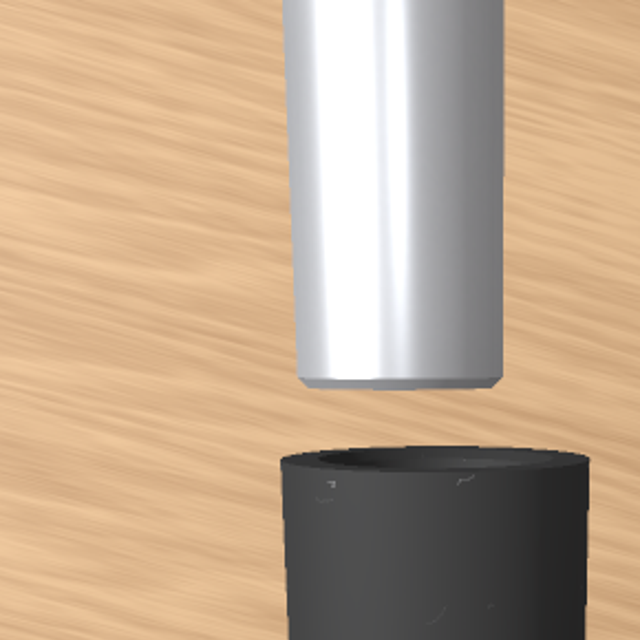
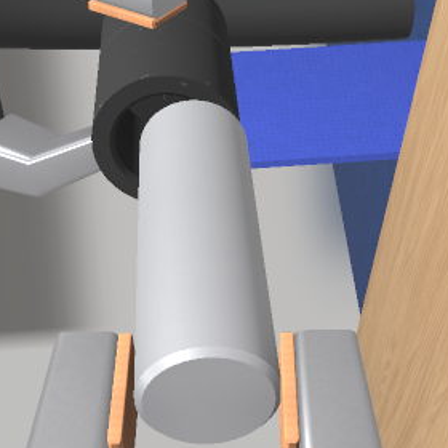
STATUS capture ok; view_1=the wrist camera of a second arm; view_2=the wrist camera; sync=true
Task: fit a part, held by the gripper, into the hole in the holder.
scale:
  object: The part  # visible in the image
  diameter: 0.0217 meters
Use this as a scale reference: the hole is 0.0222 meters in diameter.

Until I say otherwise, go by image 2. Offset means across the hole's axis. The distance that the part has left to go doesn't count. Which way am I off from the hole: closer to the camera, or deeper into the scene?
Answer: Closer to the camera.

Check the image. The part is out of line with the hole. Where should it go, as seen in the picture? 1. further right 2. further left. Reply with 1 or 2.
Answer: 2

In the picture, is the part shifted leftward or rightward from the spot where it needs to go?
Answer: It's shifted rightward.

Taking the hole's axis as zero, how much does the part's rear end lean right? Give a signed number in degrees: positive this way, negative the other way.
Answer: 0

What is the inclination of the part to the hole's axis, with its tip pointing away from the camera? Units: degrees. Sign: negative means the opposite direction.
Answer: 0
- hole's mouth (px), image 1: (436, 457)
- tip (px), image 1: (401, 387)
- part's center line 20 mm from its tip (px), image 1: (397, 185)
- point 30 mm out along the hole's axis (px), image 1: (432, 143)
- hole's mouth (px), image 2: (167, 144)
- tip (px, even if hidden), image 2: (193, 145)
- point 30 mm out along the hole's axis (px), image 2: (169, 233)
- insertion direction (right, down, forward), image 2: [-0.07, -0.70, 0.71]
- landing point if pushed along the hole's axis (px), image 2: (192, 127)
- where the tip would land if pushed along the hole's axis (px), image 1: (402, 453)
